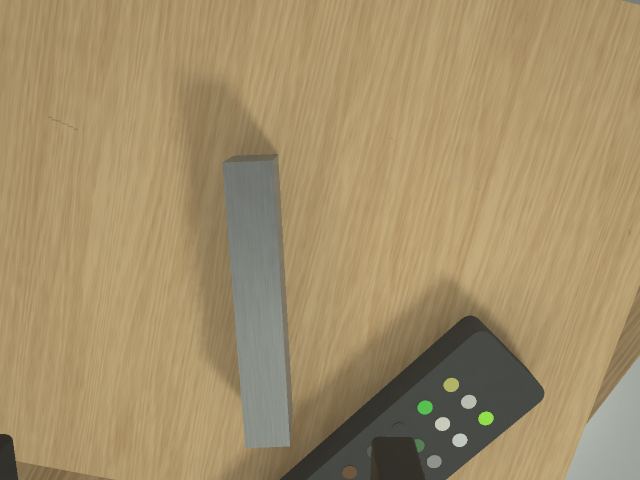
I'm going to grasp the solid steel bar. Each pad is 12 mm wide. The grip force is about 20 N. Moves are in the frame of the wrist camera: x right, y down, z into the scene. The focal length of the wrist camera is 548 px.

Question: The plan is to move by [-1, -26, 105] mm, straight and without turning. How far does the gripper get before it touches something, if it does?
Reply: All the way
